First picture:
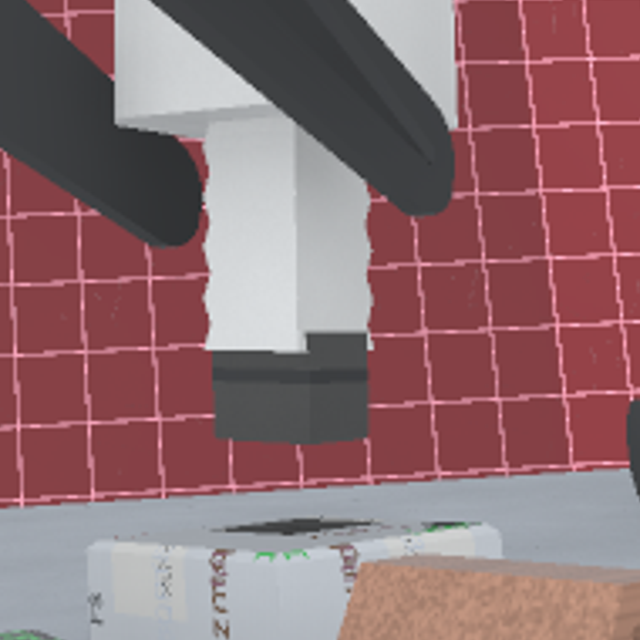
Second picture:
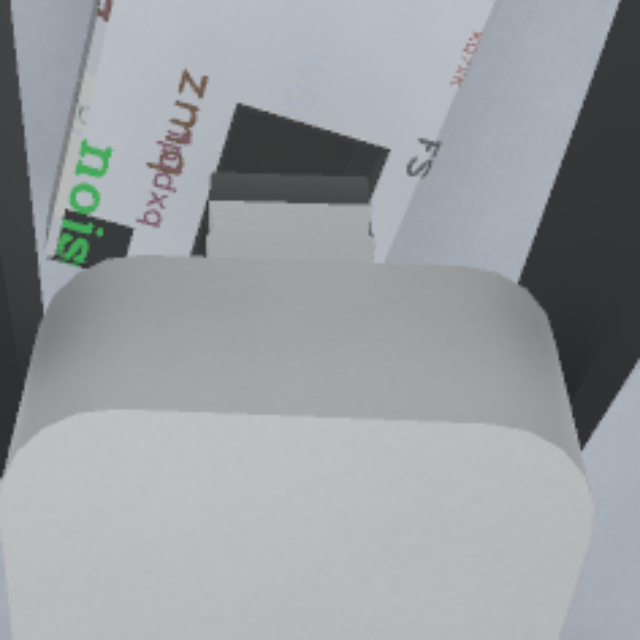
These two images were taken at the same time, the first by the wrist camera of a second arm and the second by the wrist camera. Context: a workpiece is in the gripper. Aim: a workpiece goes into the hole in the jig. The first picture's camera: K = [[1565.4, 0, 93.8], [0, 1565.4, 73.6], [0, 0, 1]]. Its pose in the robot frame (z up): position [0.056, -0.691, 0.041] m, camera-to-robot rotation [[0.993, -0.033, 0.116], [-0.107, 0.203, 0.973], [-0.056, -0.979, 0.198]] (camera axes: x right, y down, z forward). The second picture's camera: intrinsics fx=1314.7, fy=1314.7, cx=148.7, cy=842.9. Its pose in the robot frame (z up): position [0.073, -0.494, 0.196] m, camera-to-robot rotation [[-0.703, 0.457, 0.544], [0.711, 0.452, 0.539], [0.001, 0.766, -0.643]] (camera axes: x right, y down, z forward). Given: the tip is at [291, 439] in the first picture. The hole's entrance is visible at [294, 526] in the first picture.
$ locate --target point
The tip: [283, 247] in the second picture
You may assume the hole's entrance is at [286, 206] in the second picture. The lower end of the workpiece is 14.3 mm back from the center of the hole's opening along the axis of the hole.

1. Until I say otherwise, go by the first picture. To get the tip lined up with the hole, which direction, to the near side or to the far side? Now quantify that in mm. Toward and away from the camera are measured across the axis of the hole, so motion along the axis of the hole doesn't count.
1.8 mm to the far side

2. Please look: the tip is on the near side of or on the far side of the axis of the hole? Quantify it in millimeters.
1.8 mm to the near side

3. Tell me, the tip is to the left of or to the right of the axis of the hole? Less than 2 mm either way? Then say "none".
none

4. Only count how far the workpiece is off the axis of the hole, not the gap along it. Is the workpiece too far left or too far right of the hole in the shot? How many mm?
Right, 0.6 mm

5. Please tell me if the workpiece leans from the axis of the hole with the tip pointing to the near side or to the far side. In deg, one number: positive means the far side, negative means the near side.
2

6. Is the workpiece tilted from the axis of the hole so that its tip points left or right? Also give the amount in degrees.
4° left

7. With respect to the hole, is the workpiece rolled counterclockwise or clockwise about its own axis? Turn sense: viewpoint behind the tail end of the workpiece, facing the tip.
counterclockwise

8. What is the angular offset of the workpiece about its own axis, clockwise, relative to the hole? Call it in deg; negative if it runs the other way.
-16
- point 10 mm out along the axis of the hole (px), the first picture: [290, 465]
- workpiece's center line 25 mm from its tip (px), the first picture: [289, 289]
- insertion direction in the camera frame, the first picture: [0.06, 0.98, -0.20]
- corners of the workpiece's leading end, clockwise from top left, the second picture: [215, 172], [363, 177], [346, 317], [210, 312]
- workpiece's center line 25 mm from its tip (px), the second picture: [281, 352]
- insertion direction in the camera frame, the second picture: [0.00, -0.77, 0.64]
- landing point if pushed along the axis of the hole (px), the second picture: [276, 197]
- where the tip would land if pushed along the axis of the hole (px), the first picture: [298, 527]
